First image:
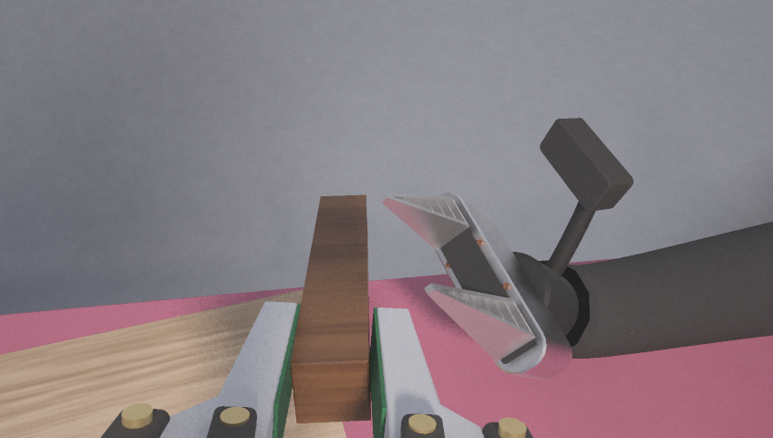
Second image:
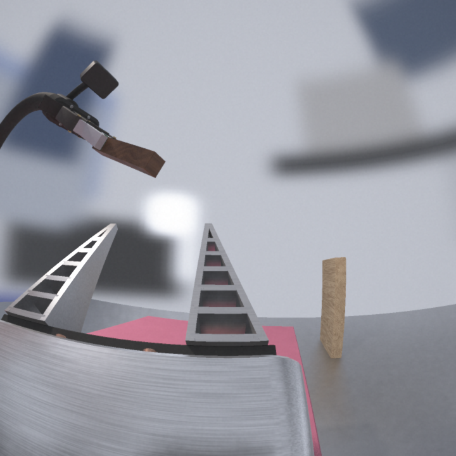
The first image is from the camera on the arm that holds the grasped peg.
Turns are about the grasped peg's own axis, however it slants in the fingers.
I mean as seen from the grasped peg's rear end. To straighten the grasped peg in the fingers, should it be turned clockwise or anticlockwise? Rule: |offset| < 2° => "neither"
clockwise

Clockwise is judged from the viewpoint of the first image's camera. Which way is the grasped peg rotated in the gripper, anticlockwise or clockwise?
anticlockwise

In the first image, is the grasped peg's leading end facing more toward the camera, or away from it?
away

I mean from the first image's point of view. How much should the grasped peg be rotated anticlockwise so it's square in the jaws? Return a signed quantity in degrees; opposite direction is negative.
-6.5

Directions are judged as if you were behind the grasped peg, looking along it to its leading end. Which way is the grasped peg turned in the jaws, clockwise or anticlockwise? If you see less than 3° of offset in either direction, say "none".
anticlockwise
